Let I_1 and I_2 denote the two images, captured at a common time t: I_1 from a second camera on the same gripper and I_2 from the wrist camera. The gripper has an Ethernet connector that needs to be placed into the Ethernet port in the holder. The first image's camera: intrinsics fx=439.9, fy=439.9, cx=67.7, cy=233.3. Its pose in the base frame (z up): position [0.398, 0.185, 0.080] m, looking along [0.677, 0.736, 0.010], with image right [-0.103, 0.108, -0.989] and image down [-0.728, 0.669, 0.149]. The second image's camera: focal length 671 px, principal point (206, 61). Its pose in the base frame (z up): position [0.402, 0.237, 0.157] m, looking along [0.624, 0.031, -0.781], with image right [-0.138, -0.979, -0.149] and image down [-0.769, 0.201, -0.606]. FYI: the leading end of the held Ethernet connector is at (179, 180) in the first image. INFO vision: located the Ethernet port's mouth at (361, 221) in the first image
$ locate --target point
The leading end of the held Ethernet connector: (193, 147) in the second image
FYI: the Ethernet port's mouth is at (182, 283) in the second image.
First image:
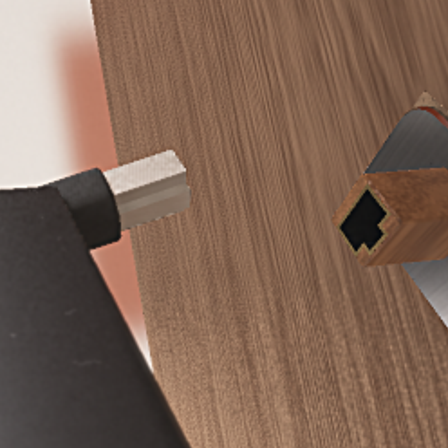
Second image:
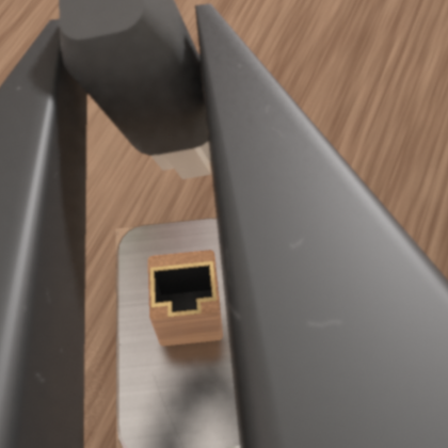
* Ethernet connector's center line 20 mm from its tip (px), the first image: (86, 211)
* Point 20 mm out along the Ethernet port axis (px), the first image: (266, 229)
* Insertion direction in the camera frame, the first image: [0.99, -0.09, 0.06]
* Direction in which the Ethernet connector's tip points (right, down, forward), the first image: [0.95, -0.32, 0.04]
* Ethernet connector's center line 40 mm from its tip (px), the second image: (122, 35)
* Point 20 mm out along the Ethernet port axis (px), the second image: (173, 244)
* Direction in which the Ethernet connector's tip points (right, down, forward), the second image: [0.20, 0.45, 0.87]
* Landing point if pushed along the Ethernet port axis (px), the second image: (205, 233)
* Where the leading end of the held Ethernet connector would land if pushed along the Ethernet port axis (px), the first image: (348, 166)
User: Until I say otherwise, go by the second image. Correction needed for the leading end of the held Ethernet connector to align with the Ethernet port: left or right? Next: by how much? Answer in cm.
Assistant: Left, 0.65 cm
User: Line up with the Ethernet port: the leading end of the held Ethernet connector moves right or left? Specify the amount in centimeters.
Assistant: Left, 0.65 cm
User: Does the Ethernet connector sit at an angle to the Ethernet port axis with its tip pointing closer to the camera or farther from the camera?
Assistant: Farther
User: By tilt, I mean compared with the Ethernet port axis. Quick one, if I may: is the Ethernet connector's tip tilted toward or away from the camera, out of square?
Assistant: Away
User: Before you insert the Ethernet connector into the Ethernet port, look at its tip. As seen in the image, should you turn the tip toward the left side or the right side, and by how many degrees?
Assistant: The left side, 10 degrees
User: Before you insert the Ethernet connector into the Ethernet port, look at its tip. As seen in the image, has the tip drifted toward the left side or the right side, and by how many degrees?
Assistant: The right side, 10 degrees
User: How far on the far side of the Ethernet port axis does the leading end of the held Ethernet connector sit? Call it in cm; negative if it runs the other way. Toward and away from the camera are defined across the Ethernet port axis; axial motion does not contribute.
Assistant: 0.99
